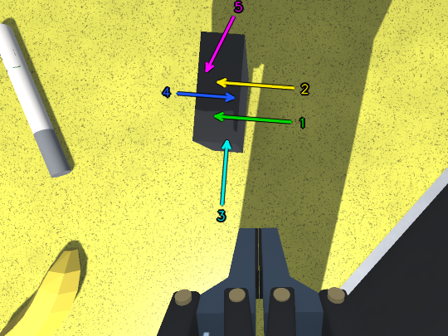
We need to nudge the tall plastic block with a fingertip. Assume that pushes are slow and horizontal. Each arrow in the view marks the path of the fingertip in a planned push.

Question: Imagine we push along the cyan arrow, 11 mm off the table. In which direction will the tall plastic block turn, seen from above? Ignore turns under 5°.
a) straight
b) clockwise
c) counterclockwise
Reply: a
